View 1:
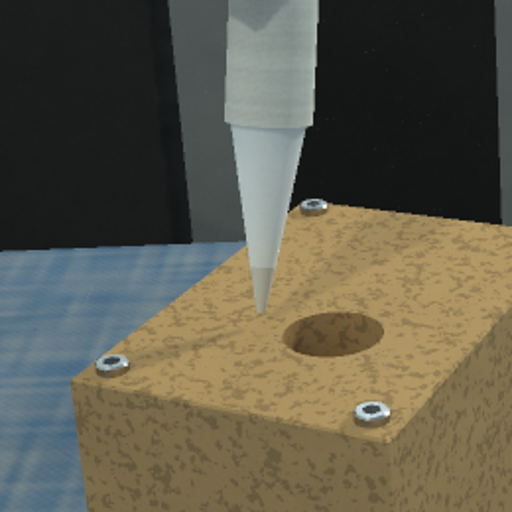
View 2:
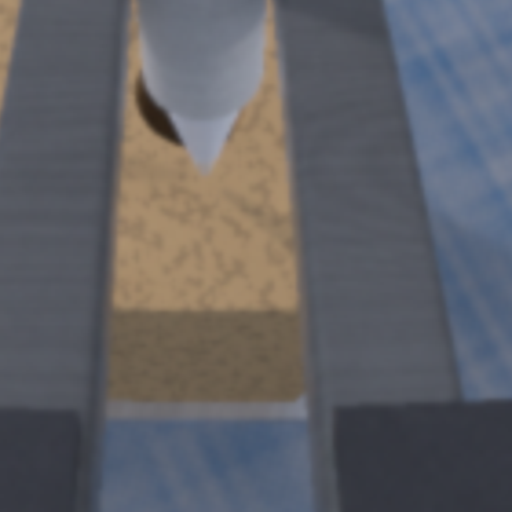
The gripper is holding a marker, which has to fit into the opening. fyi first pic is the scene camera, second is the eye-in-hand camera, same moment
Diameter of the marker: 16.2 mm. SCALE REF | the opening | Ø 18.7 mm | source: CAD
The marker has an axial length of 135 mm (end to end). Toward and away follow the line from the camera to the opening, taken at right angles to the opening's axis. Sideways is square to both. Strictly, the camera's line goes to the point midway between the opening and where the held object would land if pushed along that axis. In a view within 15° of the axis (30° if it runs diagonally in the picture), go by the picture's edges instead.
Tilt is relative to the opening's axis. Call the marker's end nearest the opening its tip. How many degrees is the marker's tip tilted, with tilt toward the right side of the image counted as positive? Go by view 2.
12.0°

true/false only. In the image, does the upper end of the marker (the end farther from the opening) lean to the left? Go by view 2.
true

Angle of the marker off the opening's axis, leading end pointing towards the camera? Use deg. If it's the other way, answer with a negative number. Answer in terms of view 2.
-6.3

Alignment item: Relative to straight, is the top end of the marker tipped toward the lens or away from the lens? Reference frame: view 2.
The top end is tipped 6.3° toward the lens.

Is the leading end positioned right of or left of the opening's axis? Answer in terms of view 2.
right

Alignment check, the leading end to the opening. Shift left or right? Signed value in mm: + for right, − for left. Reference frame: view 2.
-7.6

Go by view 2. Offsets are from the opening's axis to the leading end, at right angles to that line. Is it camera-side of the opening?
Yes.

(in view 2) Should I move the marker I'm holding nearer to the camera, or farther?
I should move it farther.
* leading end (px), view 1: (261, 312)
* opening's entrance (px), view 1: (333, 333)
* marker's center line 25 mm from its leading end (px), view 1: (266, 179)
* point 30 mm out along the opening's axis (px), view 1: (322, 180)
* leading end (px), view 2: (204, 171)
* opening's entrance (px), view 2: (190, 96)
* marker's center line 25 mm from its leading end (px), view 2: (203, 101)
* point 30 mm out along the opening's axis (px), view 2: (235, 5)
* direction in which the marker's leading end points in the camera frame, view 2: [0.07, 0.53, 0.85]
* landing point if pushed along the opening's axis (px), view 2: (200, 177)
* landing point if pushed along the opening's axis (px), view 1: (262, 324)
